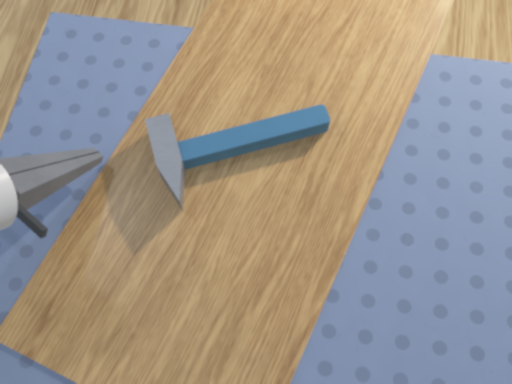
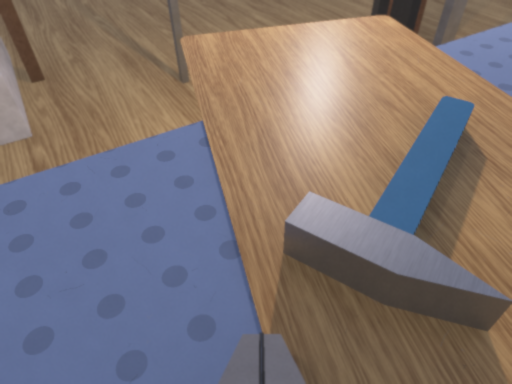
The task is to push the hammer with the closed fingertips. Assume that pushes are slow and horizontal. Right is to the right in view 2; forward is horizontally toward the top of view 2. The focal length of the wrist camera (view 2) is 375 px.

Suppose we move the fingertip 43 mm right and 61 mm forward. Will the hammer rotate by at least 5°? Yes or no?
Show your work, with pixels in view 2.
The push goes from [261, 341] to [343, 225].
In view 2, it goes mostly up.
The center of mass is at [374, 244]. Projected to the push's height, it's at [375, 239].
The push's line passes left of the center of mass.
Pushing up, left of the center of mass, turns it clockwise.
Answer: Yes
